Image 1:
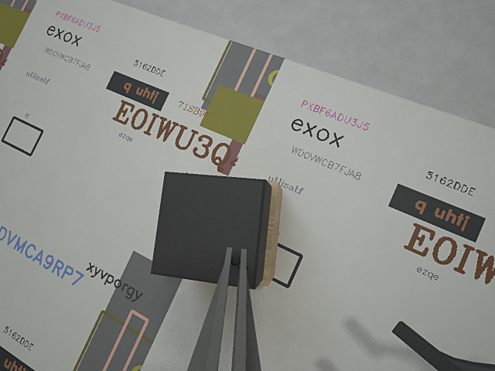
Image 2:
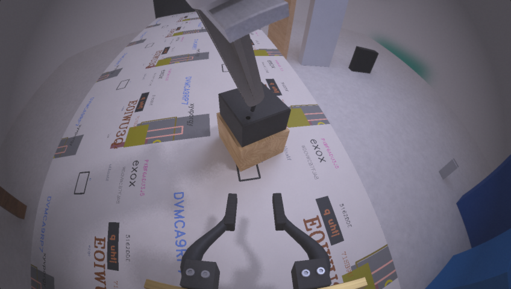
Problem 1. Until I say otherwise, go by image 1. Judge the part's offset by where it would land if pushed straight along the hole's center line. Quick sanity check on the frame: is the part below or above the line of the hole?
Above

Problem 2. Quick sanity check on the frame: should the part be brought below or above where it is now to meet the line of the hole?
Below

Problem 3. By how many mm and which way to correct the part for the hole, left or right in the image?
2.9 mm right

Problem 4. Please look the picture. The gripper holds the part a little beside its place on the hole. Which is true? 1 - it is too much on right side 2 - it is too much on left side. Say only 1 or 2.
2

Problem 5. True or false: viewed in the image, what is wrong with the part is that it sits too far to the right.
False

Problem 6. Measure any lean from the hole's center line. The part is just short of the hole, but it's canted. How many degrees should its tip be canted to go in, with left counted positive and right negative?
-12°
